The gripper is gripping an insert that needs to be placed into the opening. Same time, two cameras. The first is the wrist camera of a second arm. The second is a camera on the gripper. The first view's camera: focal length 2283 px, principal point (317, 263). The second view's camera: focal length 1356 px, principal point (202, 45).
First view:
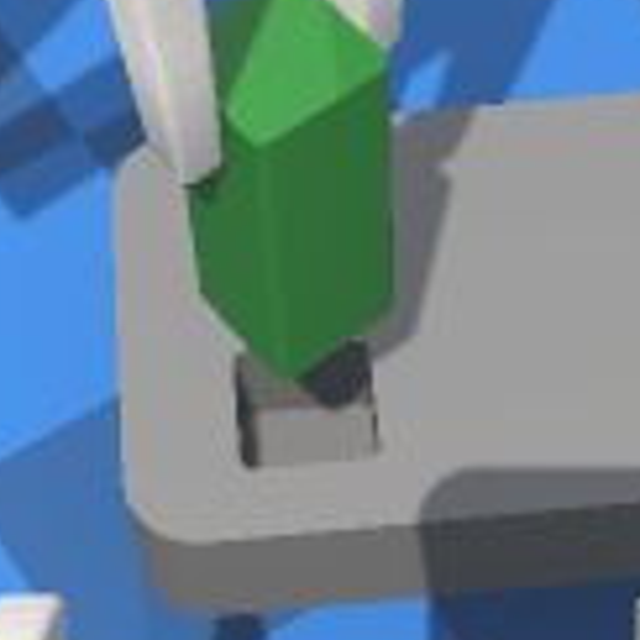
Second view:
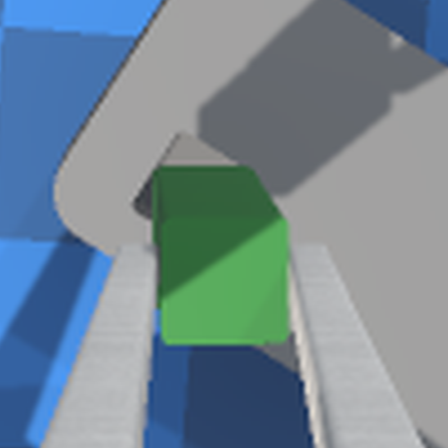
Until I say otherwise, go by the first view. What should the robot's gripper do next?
Twist the insert 33° clockwise, as seen from its back end. Then push it straight in.
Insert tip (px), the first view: (296, 297)
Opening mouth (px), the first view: (305, 403)
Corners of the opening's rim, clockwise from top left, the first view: (231, 351), (367, 338), (381, 457), (240, 470)
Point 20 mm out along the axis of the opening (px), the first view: (294, 289)
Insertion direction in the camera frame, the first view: [0.04, 0.56, 0.83]
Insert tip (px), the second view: (203, 217)
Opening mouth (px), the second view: (194, 193)
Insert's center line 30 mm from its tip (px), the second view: (221, 271)
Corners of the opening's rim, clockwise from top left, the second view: (180, 127), (260, 178), (208, 257), (128, 207)
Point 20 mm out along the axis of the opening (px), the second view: (203, 220)
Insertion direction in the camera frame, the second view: [-0.06, -0.06, 1.00]
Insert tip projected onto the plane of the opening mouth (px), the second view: (195, 192)
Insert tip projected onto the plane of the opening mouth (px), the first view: (306, 402)
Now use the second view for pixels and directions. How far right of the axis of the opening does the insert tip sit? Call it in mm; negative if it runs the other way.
0.1
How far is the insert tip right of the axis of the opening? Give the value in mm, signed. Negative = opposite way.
0.1
